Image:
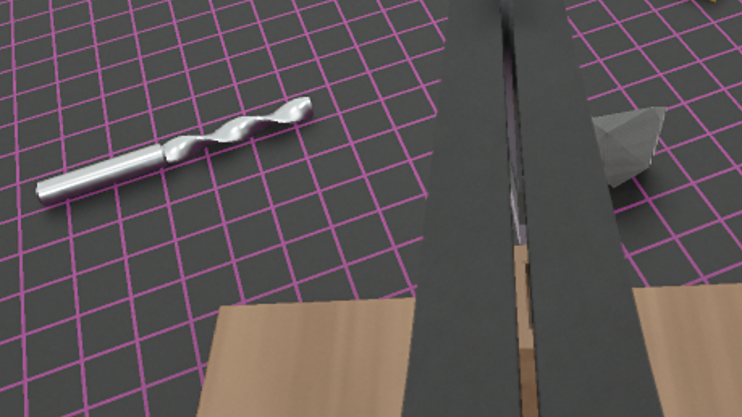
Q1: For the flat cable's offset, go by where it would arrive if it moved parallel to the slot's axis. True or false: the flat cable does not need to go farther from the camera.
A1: False

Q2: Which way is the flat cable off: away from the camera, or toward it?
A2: toward

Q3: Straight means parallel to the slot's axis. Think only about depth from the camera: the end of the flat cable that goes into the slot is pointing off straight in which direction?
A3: Toward the camera

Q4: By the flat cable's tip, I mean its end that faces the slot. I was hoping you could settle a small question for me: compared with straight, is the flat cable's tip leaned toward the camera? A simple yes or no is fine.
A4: Yes

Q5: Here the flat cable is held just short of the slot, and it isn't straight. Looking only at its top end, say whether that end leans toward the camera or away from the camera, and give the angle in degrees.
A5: Away from the camera, 4°

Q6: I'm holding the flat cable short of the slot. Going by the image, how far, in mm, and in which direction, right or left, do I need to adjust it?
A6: 1.6 mm, right

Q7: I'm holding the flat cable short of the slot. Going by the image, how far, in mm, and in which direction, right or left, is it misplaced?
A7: 1.6 mm, left

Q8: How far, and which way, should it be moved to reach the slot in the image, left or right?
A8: 1.6 mm right

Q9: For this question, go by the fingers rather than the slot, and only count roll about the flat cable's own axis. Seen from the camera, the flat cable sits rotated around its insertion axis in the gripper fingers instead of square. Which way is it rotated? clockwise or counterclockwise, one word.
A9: counterclockwise

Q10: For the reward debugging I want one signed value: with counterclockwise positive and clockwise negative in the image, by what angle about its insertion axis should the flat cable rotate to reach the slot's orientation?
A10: -6°

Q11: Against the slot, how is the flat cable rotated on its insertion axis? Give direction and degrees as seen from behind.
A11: Anticlockwise 6°

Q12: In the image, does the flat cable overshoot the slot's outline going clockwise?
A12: No.
